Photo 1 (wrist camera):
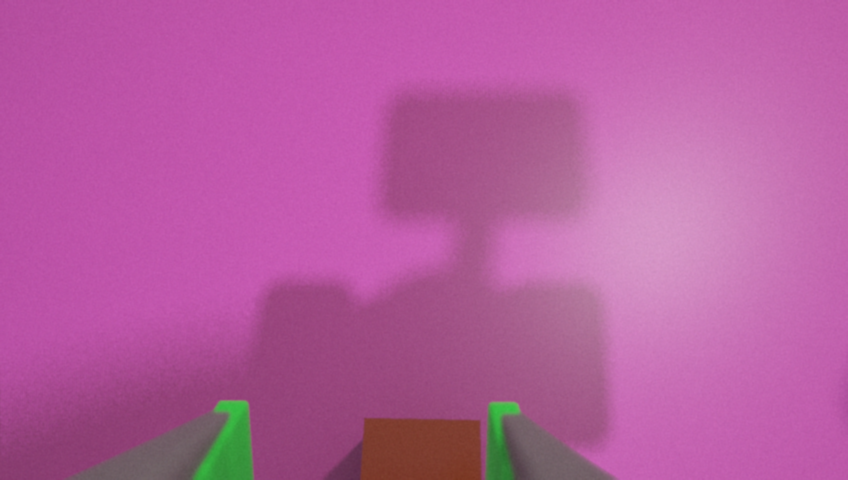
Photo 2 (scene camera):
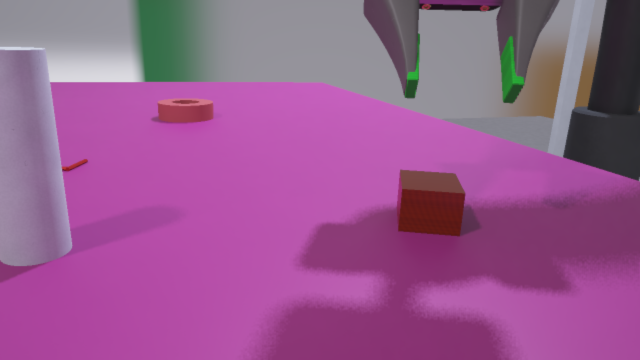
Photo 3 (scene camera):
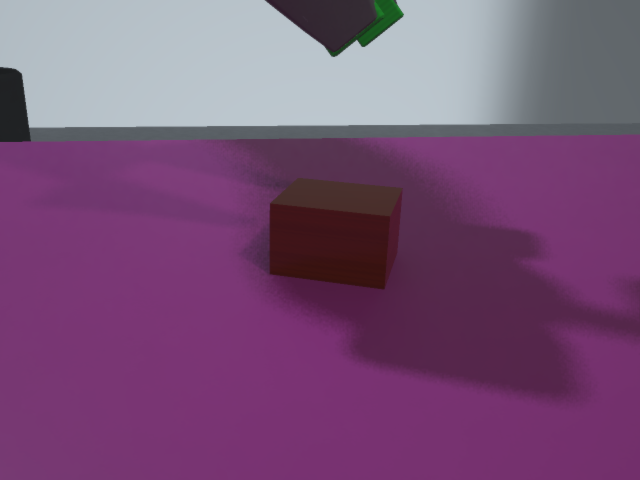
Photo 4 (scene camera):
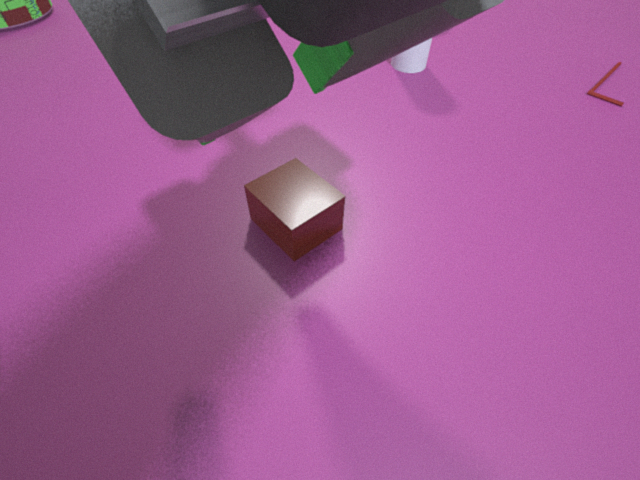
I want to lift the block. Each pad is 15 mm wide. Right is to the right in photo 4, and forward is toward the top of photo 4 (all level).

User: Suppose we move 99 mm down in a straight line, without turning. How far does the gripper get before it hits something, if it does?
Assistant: About 46 mm
